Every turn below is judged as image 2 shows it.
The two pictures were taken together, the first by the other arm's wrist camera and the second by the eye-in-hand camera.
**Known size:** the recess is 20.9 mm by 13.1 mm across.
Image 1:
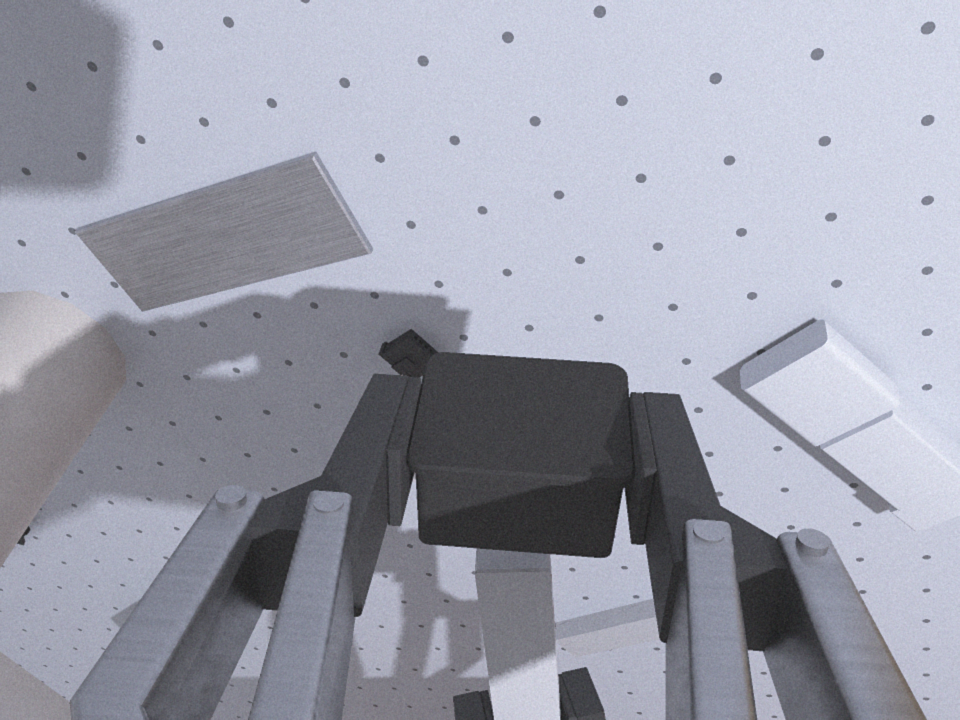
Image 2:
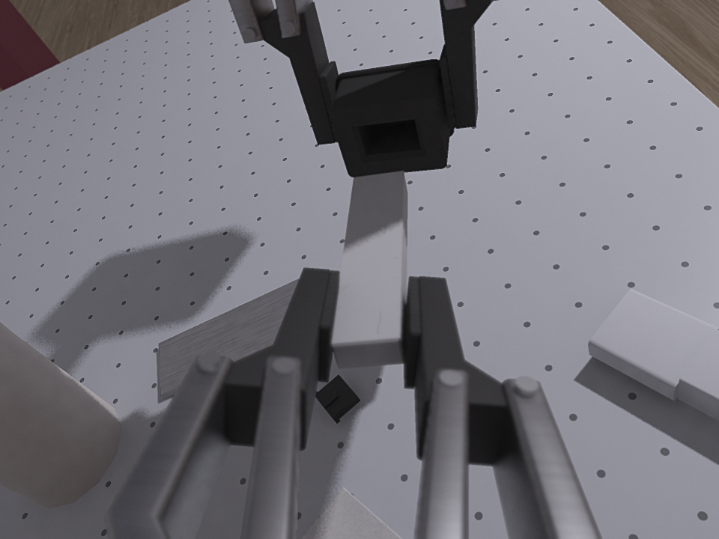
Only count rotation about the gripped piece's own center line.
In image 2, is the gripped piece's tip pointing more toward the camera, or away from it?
Away

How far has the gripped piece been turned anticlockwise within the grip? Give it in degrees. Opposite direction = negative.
14
